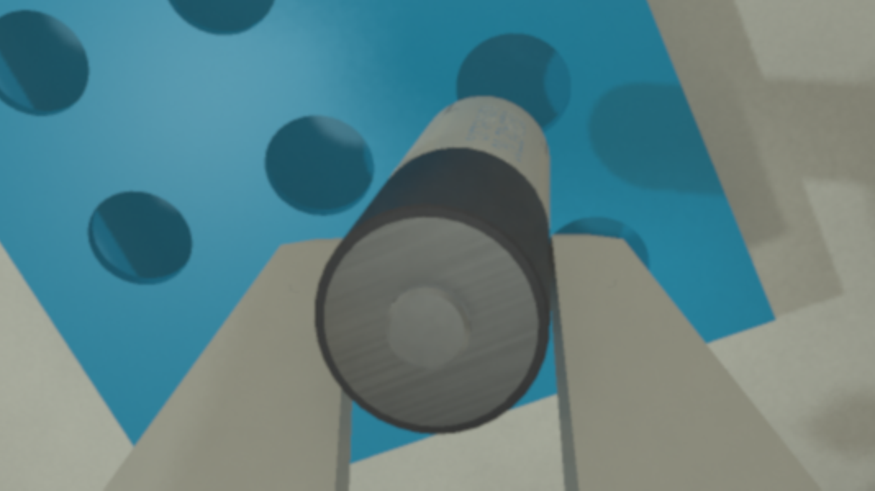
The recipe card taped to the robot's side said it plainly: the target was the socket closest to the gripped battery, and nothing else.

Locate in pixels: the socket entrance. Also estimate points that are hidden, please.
[513, 87]
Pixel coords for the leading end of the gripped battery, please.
[483, 160]
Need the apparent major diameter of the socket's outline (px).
115
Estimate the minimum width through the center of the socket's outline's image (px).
107
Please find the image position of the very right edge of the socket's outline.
[571, 85]
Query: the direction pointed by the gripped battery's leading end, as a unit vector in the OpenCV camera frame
[0.13, -0.10, 0.99]
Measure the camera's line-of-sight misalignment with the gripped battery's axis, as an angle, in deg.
11.8
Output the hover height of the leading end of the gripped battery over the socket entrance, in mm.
22
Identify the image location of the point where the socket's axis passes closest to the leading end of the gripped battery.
[519, 159]
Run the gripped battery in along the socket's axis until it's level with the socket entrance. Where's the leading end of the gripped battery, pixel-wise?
[484, 88]
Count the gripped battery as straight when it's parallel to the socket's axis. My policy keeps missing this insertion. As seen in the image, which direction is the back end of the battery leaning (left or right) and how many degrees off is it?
Left, 3.1 degrees
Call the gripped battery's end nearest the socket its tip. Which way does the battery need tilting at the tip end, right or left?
Left
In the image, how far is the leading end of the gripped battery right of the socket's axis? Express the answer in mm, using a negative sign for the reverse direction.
-4
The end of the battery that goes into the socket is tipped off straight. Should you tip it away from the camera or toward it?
toward
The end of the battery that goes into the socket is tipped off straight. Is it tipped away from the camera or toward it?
away
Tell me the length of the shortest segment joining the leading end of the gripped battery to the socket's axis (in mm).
4
